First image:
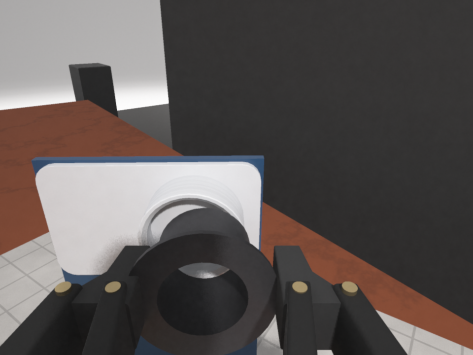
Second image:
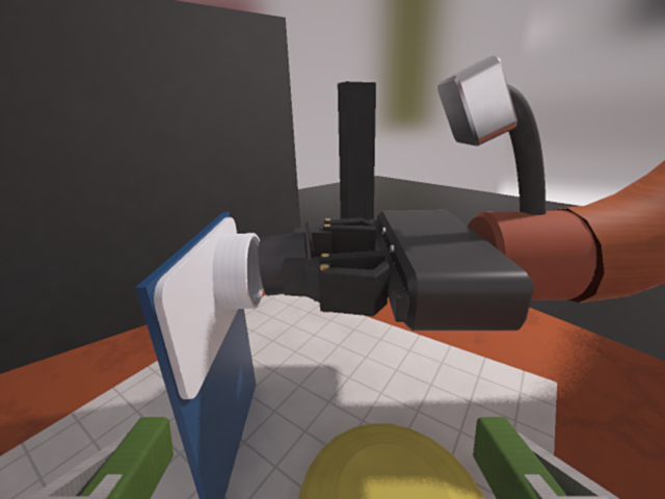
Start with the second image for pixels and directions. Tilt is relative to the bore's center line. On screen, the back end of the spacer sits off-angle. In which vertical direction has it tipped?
Up
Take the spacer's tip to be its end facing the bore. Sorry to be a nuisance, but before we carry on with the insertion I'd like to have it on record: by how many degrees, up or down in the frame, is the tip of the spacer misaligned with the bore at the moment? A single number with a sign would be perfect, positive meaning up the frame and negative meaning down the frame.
-4°
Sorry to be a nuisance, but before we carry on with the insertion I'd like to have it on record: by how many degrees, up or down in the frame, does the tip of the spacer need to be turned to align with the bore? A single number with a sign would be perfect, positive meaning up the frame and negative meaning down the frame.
+4°
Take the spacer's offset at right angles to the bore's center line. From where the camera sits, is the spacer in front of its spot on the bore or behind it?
behind
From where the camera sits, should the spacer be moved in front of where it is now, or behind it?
in front
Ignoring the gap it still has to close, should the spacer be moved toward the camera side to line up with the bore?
Yes
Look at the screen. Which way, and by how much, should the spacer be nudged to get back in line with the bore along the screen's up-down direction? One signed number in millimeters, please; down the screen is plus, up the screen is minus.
+2.6 mm
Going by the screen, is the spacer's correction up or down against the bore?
The correction is down on the screen.
